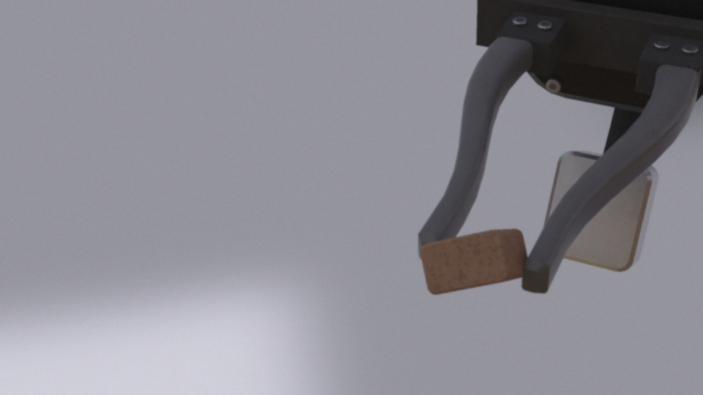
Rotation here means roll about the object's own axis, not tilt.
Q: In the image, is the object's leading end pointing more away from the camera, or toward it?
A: toward
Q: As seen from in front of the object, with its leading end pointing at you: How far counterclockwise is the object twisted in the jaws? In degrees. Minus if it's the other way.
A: +25.5
